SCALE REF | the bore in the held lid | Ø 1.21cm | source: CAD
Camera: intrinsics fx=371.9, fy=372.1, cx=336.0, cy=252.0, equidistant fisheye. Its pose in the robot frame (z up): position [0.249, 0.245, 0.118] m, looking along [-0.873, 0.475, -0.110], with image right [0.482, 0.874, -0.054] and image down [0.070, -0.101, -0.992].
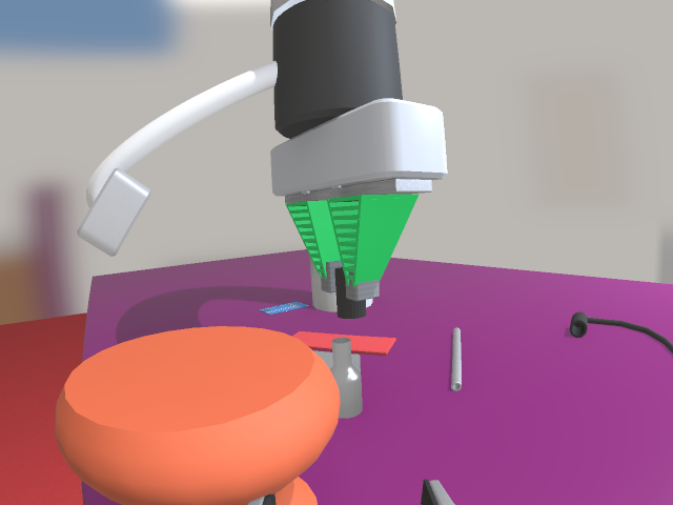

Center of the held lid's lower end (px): (351, 315)
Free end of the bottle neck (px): (341, 340)
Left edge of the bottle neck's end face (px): (331, 340)
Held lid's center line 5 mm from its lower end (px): (351, 307)
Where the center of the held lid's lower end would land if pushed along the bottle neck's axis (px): (352, 334)

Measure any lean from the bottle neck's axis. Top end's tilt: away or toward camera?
away

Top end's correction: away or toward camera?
toward

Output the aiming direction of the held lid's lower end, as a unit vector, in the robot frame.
[0.06, -0.03, -1.00]

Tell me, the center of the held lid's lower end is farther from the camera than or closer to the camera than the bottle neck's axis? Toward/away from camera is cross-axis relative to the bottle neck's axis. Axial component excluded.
Farther

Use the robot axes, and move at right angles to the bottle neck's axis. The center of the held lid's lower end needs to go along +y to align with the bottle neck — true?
No

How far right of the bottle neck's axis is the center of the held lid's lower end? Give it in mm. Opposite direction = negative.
6.7
